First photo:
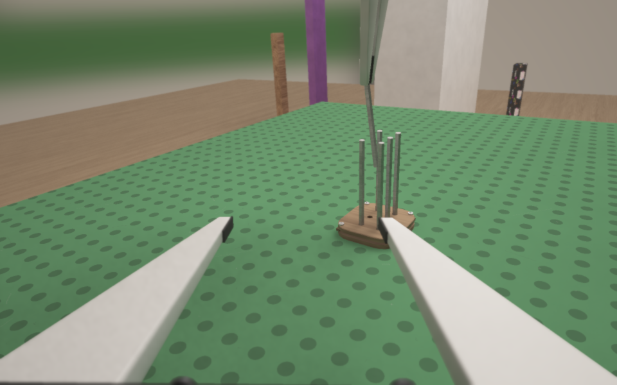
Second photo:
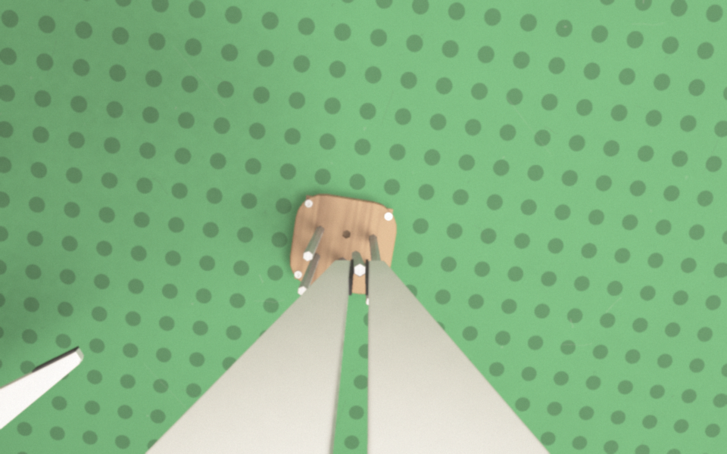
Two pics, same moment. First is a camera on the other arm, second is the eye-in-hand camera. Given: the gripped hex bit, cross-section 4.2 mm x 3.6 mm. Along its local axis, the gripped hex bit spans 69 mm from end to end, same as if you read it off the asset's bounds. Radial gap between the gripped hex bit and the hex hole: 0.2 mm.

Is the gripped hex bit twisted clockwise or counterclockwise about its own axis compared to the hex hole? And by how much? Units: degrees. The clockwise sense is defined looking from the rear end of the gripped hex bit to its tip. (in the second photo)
Hard to tell from this view: probably between 14° clockwise and 15° counterclockwise. A closer look or another angle would help.
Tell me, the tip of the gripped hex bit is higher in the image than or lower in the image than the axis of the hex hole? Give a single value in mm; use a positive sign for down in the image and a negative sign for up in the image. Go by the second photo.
2.6
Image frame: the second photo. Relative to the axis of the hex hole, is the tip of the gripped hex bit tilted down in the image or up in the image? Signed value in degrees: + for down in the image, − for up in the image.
8
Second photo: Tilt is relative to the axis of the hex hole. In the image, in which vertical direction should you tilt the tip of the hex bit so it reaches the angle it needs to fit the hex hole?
Up
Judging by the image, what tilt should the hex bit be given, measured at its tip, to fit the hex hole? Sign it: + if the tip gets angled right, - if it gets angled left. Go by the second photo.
2°
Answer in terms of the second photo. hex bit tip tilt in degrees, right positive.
-2
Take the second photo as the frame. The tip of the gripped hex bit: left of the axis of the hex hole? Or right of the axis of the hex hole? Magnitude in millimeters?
5.0 mm right
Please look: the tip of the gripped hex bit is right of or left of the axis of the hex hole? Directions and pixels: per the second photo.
right
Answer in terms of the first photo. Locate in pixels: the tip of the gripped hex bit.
(376, 166)
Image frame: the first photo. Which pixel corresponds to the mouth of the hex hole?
(369, 216)
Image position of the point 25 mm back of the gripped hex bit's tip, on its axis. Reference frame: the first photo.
(372, 133)
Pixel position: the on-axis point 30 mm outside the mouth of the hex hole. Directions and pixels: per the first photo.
(370, 180)
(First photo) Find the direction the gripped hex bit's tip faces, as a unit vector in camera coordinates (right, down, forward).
[0.16, 0.94, 0.31]
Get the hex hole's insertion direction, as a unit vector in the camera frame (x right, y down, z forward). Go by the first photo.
[0.05, 0.92, 0.39]
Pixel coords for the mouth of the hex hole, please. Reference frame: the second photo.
(346, 234)
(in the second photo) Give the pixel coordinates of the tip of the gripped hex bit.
(355, 255)
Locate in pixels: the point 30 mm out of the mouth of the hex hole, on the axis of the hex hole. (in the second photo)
(344, 245)
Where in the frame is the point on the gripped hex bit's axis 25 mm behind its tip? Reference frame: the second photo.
(356, 259)
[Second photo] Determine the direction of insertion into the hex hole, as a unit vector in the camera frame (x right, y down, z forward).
[-0.01, -0.15, 0.99]
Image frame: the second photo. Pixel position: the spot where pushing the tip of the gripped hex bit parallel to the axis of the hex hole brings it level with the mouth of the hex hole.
(356, 239)
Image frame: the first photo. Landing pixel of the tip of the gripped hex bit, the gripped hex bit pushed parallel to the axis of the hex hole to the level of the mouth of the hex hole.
(375, 214)
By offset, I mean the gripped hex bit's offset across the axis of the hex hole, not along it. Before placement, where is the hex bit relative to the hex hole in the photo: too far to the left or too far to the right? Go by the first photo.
It's too far to the right.
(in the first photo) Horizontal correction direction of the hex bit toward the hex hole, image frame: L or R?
L
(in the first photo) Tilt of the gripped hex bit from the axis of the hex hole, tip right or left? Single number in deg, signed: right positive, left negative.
7
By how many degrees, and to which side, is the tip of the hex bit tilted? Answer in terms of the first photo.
7° to the right
